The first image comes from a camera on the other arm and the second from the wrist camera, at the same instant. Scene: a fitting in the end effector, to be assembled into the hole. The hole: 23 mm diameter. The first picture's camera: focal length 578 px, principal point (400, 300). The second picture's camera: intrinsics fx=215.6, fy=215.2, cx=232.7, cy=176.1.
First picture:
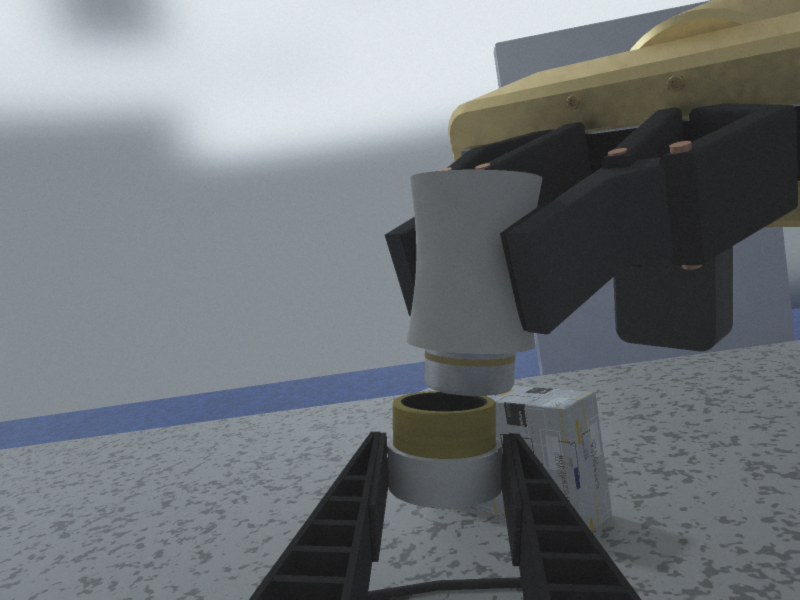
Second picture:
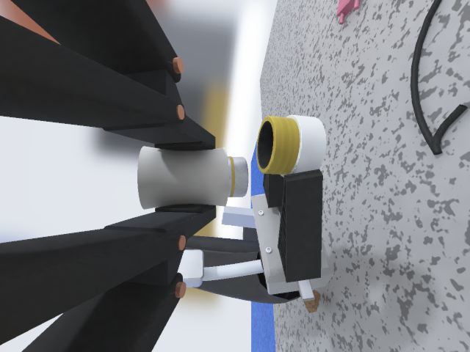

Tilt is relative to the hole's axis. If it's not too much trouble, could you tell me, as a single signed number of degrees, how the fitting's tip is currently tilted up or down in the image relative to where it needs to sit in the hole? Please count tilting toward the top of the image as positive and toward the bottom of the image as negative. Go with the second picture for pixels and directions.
+3°

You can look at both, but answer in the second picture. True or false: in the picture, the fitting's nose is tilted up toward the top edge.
True

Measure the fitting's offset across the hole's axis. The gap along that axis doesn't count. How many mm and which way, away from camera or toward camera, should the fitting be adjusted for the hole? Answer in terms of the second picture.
8 mm toward the camera.

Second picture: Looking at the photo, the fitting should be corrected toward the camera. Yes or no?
Yes

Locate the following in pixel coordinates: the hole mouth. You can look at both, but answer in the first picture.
(443, 401)

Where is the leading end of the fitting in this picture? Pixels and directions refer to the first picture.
(468, 385)

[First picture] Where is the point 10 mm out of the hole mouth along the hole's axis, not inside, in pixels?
(443, 365)

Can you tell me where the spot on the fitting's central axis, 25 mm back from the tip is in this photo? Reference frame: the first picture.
(471, 284)

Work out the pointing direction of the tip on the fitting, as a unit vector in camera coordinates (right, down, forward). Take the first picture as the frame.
[-0.02, 1.00, 0.08]

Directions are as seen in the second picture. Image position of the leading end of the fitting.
(243, 176)

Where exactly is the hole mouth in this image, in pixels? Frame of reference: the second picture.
(264, 145)

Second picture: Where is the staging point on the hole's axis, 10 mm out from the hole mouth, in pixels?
(245, 143)

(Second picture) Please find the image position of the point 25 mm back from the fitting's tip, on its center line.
(196, 177)

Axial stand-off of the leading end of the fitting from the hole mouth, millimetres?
8 mm

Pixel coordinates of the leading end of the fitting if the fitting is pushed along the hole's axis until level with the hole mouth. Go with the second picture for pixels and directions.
(257, 177)

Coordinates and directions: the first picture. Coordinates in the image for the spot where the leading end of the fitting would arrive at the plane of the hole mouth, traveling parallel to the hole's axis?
(468, 417)
